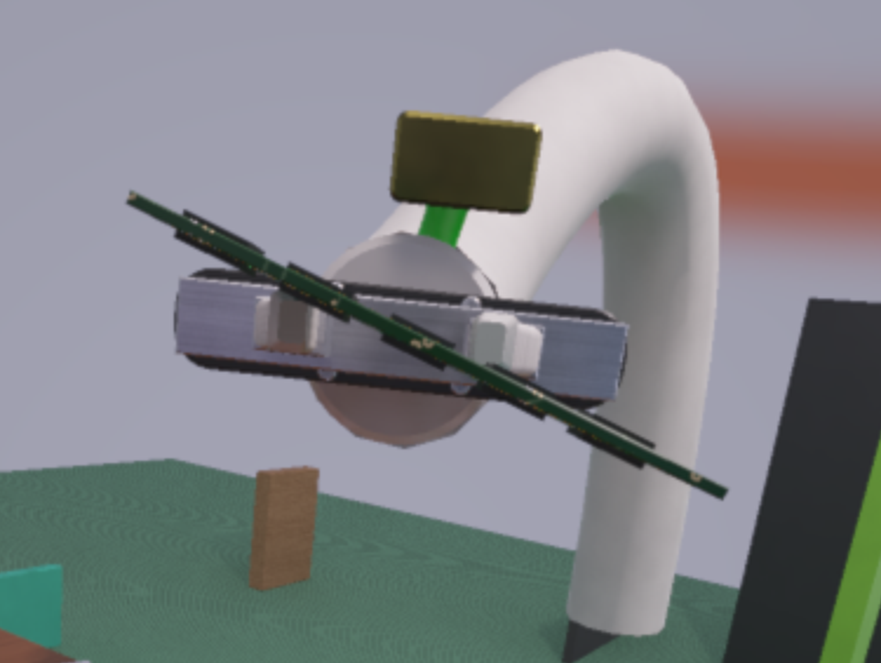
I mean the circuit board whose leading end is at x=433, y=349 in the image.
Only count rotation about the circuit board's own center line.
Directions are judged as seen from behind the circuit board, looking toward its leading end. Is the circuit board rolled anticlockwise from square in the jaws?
Yes
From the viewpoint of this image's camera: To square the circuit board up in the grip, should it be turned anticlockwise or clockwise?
Anticlockwise
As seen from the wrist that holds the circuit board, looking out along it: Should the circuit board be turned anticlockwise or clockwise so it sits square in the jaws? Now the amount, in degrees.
Clockwise, 19°
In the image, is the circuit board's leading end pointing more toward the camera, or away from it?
Toward
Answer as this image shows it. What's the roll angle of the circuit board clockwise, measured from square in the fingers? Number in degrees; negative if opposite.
19
